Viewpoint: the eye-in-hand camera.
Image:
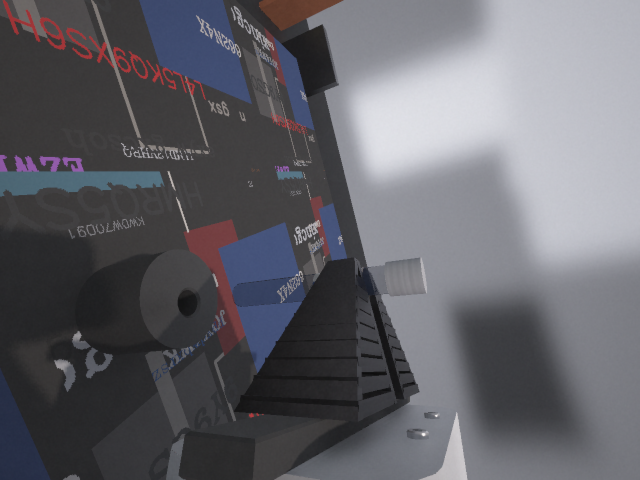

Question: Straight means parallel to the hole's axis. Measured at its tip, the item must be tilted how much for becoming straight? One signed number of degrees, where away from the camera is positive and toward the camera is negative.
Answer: -3°

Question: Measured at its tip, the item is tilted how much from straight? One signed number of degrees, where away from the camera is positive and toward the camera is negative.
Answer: +3°

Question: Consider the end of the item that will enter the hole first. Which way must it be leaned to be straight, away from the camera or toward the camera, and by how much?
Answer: Toward the camera, 3°

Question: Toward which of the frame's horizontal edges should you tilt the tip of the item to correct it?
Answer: Toward the bottom edge

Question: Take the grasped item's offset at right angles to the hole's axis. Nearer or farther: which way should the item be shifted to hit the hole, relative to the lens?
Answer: Nearer
